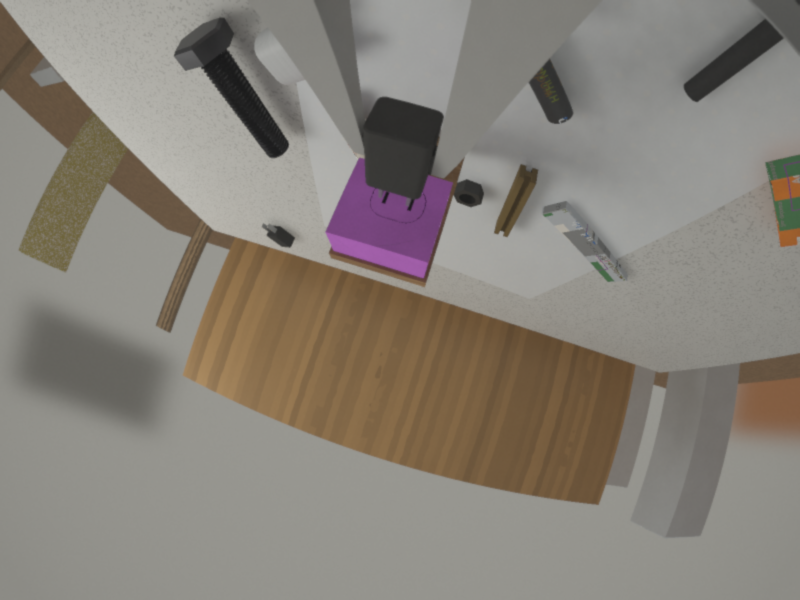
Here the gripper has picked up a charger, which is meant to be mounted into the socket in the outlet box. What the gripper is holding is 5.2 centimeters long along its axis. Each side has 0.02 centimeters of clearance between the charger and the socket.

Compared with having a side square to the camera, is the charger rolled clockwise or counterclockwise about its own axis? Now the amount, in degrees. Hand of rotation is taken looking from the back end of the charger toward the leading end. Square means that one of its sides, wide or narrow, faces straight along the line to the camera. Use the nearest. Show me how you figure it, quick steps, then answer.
Across its leading end, its midline runs from (380, 192) to (410, 201)
Square to the camera, that would run from (379, 194) to (411, 198)
So it's rolled about 12° clockwise
=> Clockwise, 12°
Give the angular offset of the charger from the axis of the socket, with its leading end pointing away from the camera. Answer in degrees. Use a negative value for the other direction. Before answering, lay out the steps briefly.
Leading end at (395, 196)
50 mm back along its center line: (404, 123)
If it were straight, that would be at (396, 120)
The difference has a component of 2.6 px closer to the camera
At about 2.17 px/mm, that's 2.6 / 2.17 = 1.2 mm
Its back end leans asin(1.2 / 50) = 1° that way, so its leading end points farther from the camera
=> 1
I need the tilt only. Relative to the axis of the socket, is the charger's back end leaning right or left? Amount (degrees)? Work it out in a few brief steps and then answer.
Leading end at (395, 196)
50 mm back along its center line: (404, 123)
If it were straight, that would be at (396, 120)
The difference has a component of 7.9 px right
At about 3.1 px/mm, that's 7.9 / 3.1 = 2.5 mm
Its back end leans asin(2.5 / 50) = 3° that way, so its leading end points left
=> Right, 3°
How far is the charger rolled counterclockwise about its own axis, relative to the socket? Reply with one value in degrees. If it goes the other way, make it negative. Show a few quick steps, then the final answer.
Across its leading end, its midline runs from (380, 192) to (410, 201)
Matched to the socket, that would run from (380, 191) to (410, 201)
So it's rolled about 1° counterclockwise
=> 1
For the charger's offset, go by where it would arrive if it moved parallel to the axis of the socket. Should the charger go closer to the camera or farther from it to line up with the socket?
Farther
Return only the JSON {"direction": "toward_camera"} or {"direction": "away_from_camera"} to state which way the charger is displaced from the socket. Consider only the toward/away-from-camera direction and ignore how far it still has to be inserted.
{"direction": "toward_camera"}
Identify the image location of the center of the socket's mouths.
(398, 201)
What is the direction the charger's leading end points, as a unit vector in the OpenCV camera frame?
[-0.07, 0.21, 0.98]
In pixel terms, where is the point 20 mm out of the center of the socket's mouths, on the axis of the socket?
(398, 178)
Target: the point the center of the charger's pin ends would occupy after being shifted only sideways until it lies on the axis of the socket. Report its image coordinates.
(398, 191)
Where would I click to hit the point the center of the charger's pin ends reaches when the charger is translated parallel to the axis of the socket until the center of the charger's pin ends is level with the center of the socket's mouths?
(395, 206)
